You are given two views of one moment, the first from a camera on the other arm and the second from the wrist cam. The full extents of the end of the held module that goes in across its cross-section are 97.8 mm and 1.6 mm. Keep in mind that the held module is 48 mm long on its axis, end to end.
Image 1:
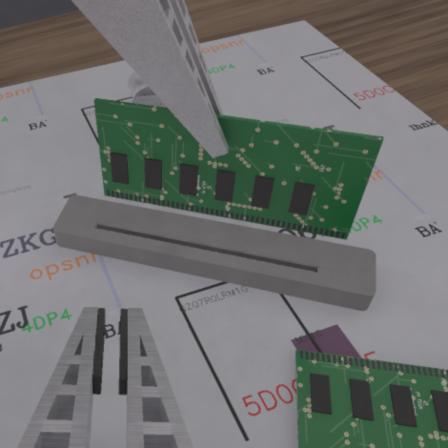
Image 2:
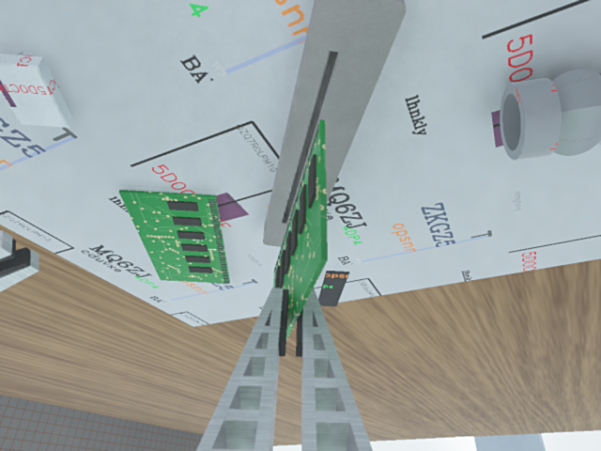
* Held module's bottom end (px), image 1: (219, 215)
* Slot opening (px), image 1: (201, 245)
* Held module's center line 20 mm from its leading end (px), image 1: (222, 178)
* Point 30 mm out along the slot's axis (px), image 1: (204, 196)
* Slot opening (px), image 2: (303, 158)
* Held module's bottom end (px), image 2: (293, 212)
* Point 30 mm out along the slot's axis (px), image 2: (302, 218)
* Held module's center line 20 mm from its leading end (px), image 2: (291, 257)
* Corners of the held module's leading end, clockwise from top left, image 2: (317, 125), (323, 126), (278, 267), (274, 267)
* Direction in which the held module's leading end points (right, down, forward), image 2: [0.02, -0.83, 0.56]
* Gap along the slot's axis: 23.1 mm
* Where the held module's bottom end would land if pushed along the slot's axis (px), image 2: (294, 168)
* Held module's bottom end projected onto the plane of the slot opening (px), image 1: (215, 252)

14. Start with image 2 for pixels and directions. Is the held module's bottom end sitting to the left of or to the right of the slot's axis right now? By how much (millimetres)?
3.4 mm left

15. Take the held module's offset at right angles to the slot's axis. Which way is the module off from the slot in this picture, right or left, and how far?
Left, 3.4 mm

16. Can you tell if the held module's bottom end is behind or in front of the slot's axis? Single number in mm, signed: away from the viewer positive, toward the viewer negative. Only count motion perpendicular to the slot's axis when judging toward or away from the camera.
6.2

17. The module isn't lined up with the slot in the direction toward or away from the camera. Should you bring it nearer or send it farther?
Nearer

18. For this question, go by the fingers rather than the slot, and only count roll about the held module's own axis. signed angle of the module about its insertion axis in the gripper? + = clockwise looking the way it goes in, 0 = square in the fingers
+10.2°

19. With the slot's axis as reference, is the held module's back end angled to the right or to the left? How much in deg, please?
0.0°

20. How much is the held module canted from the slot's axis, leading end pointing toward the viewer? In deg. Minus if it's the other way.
0.0

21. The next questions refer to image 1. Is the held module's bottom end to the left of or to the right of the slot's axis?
Right

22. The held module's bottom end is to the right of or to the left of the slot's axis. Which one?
Right
